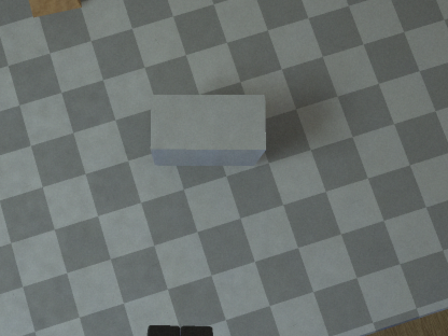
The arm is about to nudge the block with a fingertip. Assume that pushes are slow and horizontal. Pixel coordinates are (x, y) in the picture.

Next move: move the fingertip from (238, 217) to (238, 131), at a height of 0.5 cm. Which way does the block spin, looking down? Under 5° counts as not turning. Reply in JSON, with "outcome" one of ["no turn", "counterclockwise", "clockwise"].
{"outcome": "counterclockwise"}
